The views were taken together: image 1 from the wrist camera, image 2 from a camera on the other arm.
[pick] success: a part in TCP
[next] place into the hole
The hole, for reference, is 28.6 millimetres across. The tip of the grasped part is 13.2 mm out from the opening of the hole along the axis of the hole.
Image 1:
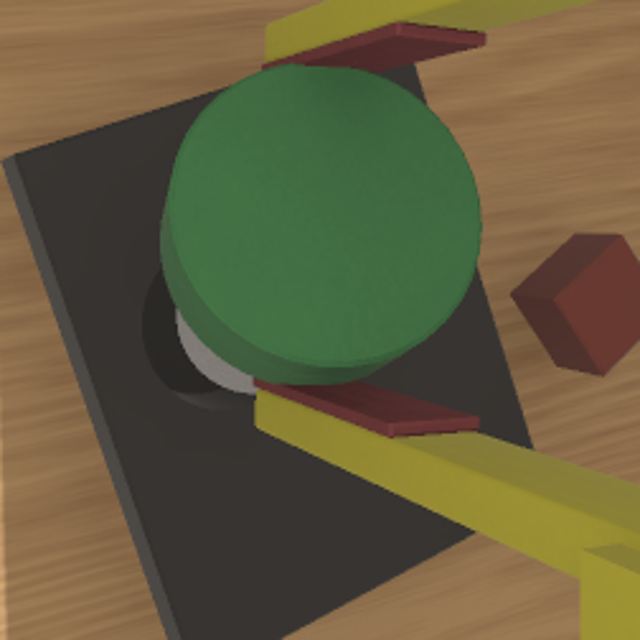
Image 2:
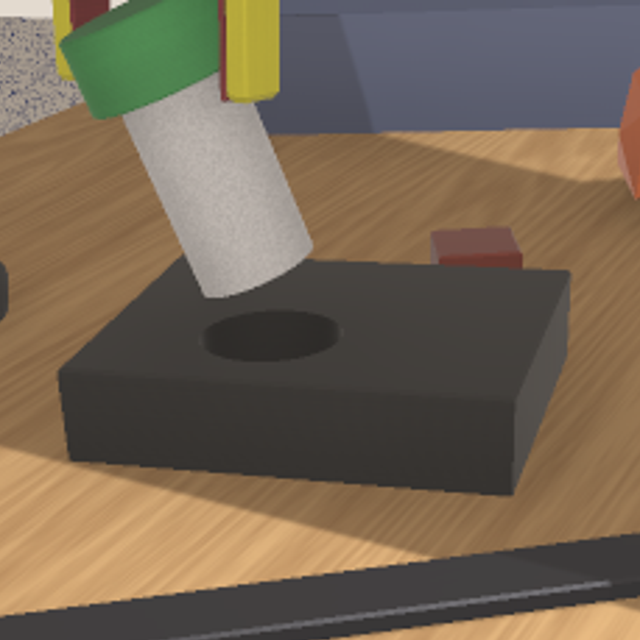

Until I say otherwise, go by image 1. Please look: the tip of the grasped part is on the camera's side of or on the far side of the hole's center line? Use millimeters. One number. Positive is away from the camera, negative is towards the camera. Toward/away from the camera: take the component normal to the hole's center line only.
-0.7
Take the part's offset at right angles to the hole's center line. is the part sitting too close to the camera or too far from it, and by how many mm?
too close to the camera, 0.7 mm
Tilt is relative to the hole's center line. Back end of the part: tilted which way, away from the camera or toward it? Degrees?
Toward the camera, 15°
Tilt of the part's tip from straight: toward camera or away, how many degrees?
Away, 15°
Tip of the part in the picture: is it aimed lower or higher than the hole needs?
lower
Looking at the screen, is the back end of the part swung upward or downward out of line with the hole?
upward
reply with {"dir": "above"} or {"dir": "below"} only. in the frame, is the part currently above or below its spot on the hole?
{"dir": "above"}
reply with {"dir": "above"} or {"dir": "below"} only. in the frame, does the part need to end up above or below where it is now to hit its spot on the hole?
{"dir": "below"}
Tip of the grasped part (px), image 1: (253, 315)
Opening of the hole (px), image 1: (227, 321)
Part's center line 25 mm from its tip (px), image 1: (283, 273)
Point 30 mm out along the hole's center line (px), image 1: (295, 341)
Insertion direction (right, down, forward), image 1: [-0.37, 0.04, 0.93]
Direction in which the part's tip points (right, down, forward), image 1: [-0.19, 0.34, 0.92]
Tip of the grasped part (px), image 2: (257, 269)
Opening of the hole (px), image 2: (270, 335)
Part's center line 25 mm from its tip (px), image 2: (204, 148)
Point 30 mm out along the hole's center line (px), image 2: (261, 183)
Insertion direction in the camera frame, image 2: [0.05, 0.84, 0.54]
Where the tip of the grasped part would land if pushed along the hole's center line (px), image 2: (261, 333)
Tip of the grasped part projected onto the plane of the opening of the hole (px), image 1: (227, 308)
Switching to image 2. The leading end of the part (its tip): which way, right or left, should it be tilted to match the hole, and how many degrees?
Left, 20°
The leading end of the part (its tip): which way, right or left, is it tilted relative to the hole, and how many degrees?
Right, 20°
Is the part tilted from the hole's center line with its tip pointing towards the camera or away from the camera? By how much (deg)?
Towards, 3°
